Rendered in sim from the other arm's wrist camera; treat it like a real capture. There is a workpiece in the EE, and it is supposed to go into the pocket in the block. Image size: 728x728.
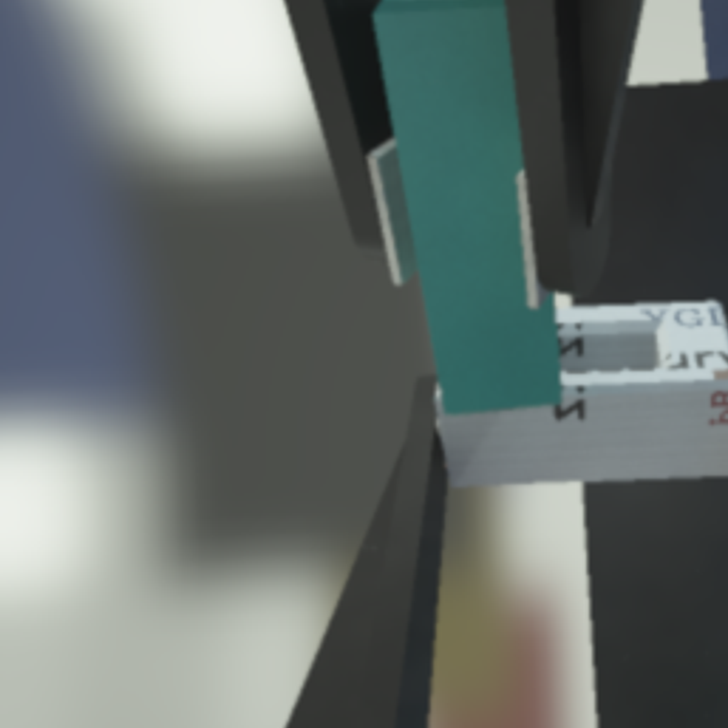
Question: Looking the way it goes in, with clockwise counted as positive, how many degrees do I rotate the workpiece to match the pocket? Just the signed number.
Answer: +5.5

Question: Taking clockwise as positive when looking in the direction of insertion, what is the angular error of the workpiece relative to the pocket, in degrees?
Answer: -5.5°

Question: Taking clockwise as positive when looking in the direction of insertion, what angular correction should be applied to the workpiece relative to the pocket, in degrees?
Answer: 5.5°

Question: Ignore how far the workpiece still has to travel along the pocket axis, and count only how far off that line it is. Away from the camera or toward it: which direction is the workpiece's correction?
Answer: Away from the camera.

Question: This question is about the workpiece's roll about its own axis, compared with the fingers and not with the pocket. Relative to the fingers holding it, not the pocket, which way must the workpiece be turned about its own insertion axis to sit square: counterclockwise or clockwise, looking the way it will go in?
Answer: Clockwise

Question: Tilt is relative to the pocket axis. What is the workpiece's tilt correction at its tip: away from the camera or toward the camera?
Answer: The tip needs 3.7° away from the camera.

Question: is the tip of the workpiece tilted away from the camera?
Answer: no

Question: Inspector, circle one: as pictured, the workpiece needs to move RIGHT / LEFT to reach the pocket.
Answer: Right

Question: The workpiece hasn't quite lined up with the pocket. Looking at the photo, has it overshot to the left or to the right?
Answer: It has overshot to the left.
